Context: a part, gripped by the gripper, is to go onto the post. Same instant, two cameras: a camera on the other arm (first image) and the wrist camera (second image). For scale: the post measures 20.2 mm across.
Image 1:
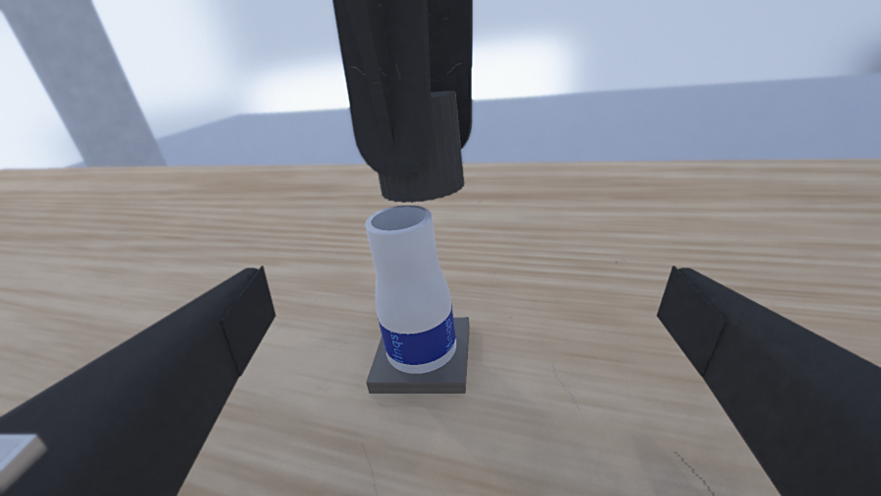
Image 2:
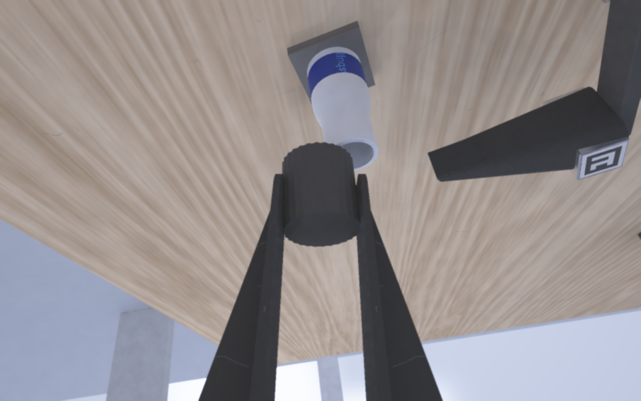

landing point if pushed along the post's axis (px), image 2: (316, 157)
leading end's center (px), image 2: (317, 165)
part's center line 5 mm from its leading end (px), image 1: (421, 173)
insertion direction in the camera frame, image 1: [0.11, 0.87, 0.48]

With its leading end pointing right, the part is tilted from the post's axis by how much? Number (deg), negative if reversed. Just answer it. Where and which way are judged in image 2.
3.6

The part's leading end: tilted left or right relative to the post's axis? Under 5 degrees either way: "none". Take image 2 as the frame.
none
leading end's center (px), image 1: (423, 188)
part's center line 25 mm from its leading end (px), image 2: (321, 223)
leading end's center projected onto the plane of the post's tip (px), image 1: (424, 199)
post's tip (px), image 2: (353, 156)
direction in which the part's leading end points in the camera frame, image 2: [-0.06, -0.85, 0.51]
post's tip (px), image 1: (398, 218)

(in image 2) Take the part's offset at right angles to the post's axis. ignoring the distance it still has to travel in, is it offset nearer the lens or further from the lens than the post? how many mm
nearer the lens, 3.8 mm

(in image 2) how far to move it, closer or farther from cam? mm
farther, 3.8 mm
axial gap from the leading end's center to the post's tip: 3.9 mm
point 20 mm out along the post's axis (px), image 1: (386, 152)

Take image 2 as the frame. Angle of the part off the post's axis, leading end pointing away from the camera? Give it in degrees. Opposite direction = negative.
-1.4
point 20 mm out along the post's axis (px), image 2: (362, 198)
